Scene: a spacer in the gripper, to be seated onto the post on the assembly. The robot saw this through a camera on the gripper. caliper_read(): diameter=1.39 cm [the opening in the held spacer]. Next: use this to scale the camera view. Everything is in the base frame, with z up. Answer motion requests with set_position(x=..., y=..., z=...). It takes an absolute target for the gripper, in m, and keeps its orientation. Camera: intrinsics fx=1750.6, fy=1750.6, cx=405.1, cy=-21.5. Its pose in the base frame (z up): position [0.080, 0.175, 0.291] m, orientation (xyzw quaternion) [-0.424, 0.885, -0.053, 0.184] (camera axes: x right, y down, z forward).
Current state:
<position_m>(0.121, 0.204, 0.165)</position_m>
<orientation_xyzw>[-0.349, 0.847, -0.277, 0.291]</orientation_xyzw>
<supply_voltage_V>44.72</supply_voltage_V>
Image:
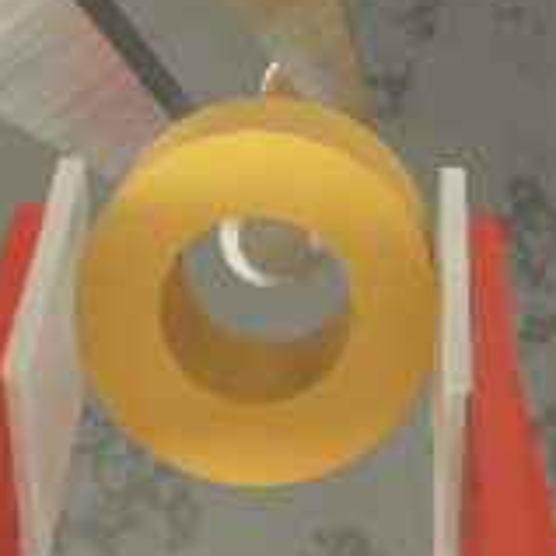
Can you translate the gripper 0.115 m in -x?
set_position(x=0.006, y=0.204, z=0.165)

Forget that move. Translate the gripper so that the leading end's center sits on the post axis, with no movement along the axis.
set_position(x=0.121, y=0.204, z=0.165)
